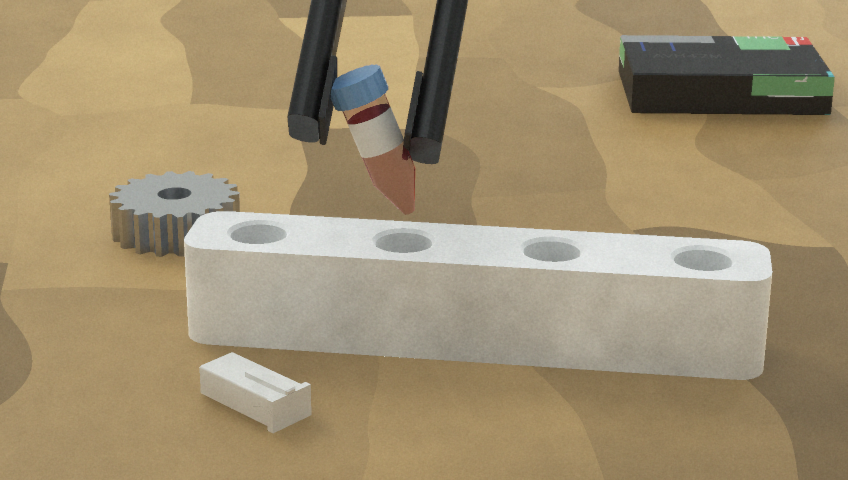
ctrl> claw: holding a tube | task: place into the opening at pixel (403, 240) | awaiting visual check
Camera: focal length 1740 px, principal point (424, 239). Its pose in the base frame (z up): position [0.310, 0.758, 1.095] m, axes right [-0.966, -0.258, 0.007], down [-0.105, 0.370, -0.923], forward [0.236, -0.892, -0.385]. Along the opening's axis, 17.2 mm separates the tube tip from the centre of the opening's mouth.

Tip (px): (409, 212)
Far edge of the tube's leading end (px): (409, 210)
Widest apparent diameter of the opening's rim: 57 px
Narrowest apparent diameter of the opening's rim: 22 px
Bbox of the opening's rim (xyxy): [375, 229, 432, 251]
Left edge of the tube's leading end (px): (404, 213)
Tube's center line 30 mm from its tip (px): (366, 110)
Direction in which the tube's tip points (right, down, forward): [0.36, 0.87, 0.33]
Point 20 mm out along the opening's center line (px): (404, 173)
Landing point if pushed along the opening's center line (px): (409, 271)
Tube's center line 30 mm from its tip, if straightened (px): (409, 103)
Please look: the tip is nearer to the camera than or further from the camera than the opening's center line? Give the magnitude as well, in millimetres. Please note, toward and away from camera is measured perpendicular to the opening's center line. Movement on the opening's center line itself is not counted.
Nearer, 22 mm
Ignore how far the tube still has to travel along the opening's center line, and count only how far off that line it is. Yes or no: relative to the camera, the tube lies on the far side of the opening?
No
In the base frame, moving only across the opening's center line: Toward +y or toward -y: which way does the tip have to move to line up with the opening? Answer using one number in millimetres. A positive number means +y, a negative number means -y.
-21
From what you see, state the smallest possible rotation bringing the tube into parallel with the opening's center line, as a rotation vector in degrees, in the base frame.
[4, -21, 0]
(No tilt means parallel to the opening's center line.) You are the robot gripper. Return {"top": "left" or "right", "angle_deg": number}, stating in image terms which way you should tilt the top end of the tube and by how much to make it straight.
{"top": "right", "angle_deg": 22}
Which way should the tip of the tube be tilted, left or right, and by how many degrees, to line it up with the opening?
Left, 22 degrees
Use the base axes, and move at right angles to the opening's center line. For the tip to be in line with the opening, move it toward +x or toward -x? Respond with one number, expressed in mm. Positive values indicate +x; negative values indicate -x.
7
